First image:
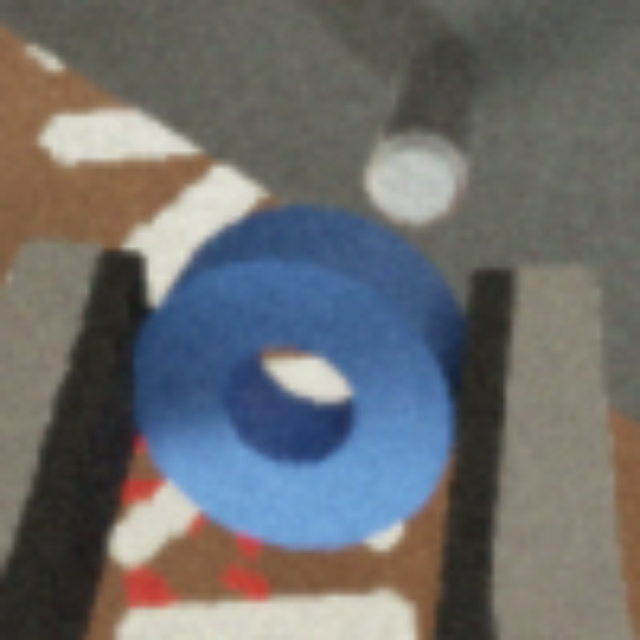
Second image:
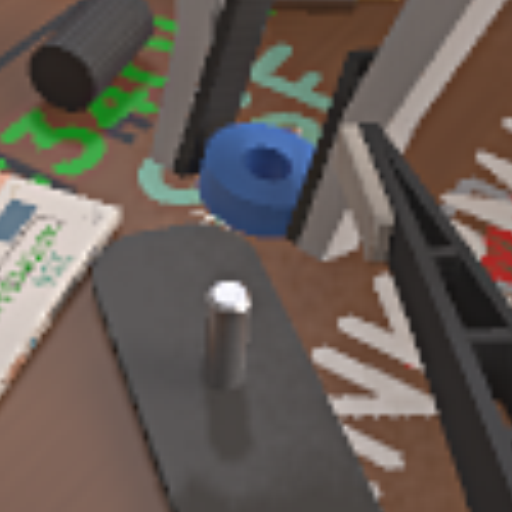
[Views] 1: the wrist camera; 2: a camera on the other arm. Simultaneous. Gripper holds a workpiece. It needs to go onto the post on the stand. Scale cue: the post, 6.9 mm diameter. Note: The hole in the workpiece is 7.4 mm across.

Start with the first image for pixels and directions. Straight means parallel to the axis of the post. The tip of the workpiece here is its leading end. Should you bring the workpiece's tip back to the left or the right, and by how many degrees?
The left, 6°
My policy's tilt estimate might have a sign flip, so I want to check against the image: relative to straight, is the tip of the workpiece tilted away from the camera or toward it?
The tip is tilted toward the camera.
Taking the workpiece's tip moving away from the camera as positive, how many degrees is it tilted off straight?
-7°
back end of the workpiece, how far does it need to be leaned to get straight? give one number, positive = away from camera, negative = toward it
-7°
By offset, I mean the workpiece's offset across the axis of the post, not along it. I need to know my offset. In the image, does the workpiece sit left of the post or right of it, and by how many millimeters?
Left of it, 3.1 mm
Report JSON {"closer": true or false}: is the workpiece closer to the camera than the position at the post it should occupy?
{"closer": false}
